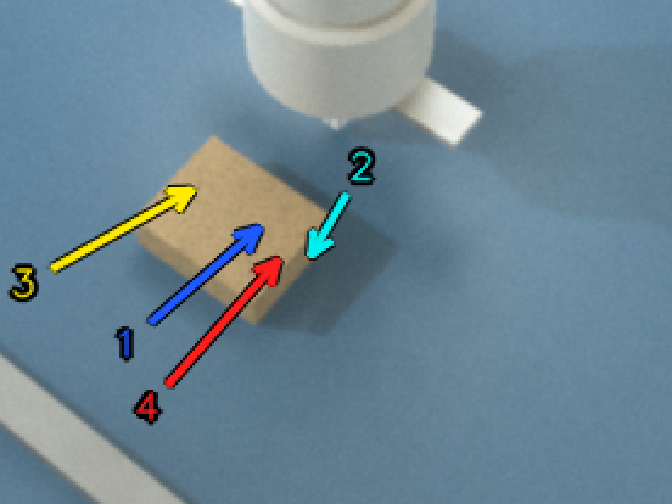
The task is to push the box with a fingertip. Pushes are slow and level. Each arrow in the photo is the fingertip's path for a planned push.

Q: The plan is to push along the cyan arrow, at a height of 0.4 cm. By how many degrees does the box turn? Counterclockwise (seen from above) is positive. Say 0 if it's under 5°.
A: -20

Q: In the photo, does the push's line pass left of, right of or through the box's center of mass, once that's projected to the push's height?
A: Right of it

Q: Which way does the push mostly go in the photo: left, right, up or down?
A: down

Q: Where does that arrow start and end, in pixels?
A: From (345, 196) to (311, 254)
